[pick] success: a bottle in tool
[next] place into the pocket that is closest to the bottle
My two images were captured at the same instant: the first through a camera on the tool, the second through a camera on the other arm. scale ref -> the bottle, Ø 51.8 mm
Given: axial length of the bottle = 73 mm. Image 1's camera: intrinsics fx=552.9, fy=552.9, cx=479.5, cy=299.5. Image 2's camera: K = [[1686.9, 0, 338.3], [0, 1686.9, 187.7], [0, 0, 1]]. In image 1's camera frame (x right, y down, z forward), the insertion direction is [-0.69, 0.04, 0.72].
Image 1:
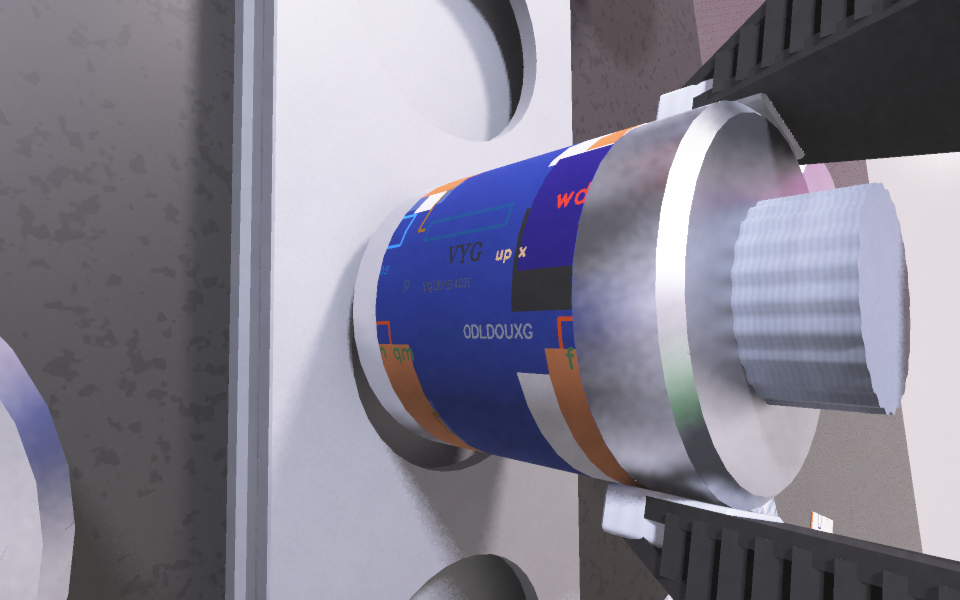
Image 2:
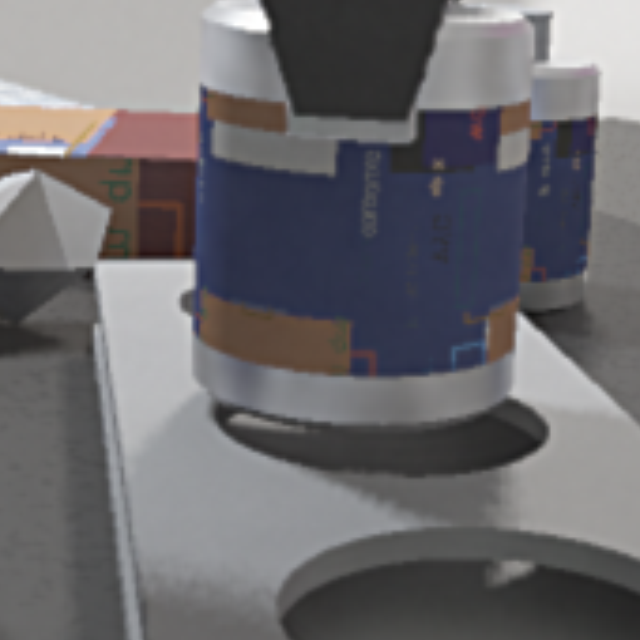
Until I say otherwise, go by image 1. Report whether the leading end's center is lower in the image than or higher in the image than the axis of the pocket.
Higher
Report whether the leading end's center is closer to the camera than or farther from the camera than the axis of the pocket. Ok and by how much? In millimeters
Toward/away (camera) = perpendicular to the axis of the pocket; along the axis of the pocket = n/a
Closer, 3.8 mm
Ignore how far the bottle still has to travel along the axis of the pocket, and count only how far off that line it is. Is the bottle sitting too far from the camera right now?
No
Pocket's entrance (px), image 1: (460, 344)
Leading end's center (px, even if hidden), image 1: (458, 313)
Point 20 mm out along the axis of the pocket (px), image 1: (530, 346)
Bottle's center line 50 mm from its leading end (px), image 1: (691, 305)
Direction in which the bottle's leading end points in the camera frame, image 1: [-0.69, 0.04, 0.72]
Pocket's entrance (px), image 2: (381, 418)
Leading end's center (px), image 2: (351, 384)
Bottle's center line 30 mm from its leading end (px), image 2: (359, 202)
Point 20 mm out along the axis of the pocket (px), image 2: (388, 296)
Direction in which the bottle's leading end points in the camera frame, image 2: [-0.04, 0.98, 0.18]
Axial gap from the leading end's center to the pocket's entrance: 3.6 mm
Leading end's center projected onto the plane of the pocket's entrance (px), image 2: (350, 406)
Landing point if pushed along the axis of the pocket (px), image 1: (447, 314)
